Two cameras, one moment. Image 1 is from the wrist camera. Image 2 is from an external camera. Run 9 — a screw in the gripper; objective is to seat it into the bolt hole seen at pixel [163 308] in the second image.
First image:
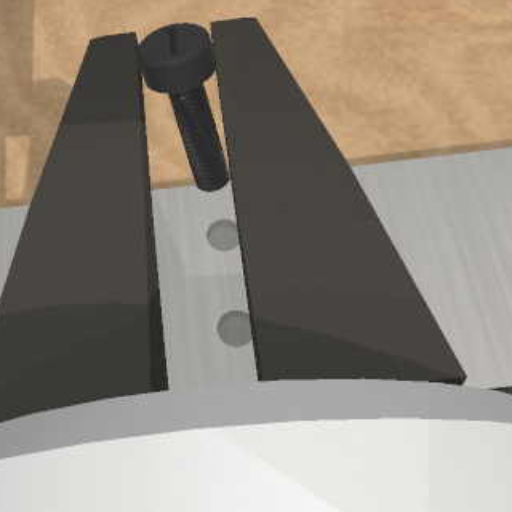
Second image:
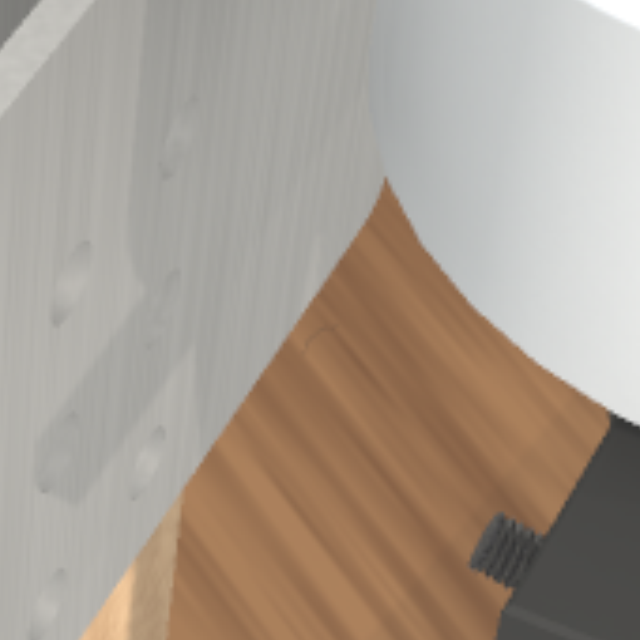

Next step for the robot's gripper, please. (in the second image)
Swing the screw's back end 7 degrees up in the image and 19 degrees toward the camera, pivoting on its leading end. Move the screw 8.2 mm up in the image and 10.3 mm toward the camera. Then push it straight in.

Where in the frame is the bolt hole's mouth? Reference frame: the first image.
(236, 328)

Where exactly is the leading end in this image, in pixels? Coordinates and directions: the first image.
(213, 180)

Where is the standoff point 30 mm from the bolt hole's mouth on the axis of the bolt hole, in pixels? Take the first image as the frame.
(228, 257)

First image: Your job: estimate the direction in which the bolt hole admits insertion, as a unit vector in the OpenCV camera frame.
[0.12, 0.59, 0.80]

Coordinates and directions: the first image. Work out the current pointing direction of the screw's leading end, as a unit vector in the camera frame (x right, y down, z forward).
[0.26, 0.79, 0.56]

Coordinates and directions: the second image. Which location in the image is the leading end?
(484, 539)

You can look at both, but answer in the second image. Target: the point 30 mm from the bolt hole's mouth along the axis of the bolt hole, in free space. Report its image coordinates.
(476, 434)

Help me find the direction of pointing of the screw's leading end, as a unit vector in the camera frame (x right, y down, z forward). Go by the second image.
[-0.88, -0.47, -0.09]

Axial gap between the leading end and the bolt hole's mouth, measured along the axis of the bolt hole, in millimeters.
32.4 mm

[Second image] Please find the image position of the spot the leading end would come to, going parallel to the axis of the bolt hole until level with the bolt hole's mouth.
(156, 406)

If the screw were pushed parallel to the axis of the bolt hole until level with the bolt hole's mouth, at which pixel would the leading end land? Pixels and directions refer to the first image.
(223, 265)
